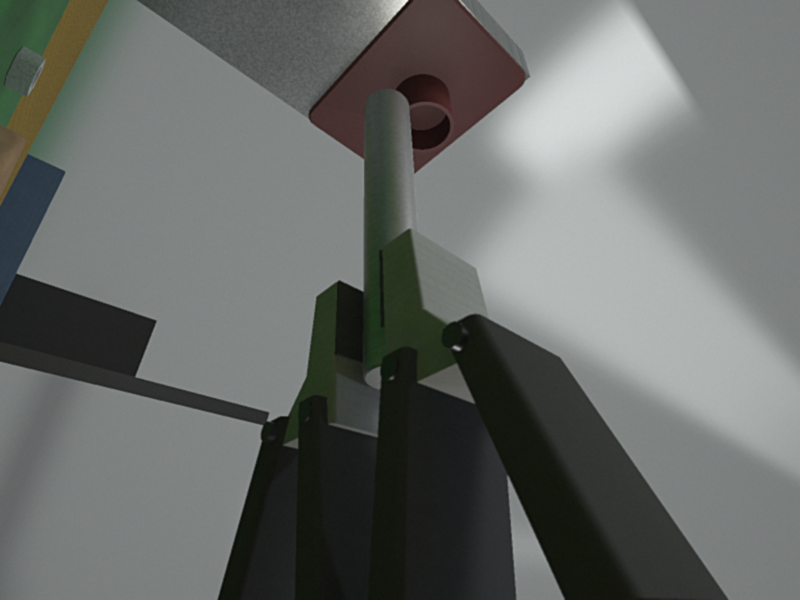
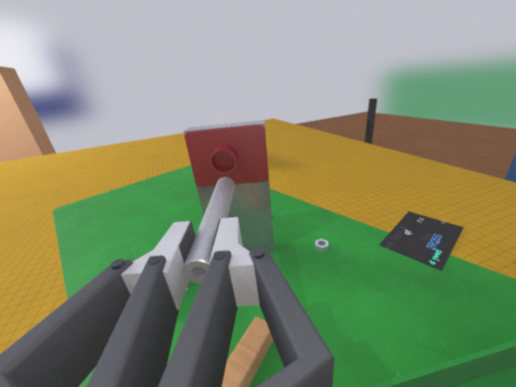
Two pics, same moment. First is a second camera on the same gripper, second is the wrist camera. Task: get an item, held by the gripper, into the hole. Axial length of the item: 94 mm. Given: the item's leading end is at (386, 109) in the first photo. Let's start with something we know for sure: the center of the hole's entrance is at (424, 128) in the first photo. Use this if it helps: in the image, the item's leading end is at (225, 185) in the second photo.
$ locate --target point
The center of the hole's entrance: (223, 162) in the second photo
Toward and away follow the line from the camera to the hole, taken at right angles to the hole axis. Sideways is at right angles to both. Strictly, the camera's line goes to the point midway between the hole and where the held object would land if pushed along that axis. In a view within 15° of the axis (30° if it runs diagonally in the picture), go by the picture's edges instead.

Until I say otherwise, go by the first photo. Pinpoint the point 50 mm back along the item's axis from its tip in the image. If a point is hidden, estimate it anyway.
(390, 226)
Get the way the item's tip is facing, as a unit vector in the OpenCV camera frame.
[-0.04, -0.83, 0.56]
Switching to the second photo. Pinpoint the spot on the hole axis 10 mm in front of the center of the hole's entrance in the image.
(221, 166)
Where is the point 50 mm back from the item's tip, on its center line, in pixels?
(215, 219)
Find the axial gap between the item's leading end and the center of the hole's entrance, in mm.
5.9 mm
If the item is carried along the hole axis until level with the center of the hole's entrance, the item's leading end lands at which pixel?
(226, 182)
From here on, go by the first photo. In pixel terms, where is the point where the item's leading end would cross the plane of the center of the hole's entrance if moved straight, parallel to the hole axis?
(386, 97)
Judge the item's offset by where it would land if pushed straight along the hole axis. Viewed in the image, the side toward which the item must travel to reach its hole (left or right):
Right
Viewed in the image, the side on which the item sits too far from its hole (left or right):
Left
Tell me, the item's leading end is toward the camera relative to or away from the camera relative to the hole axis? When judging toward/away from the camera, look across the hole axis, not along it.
toward
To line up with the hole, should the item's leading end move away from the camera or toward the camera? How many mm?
away, 13.1 mm
